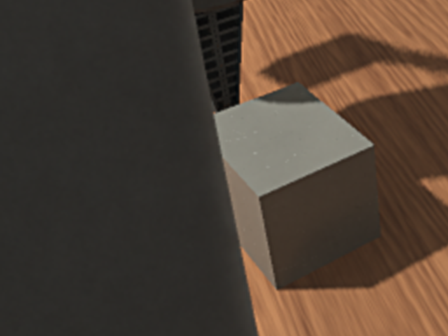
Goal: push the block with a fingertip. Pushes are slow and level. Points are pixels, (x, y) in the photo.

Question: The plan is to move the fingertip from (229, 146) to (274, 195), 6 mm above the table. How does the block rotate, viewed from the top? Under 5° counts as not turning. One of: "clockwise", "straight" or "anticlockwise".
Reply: straight
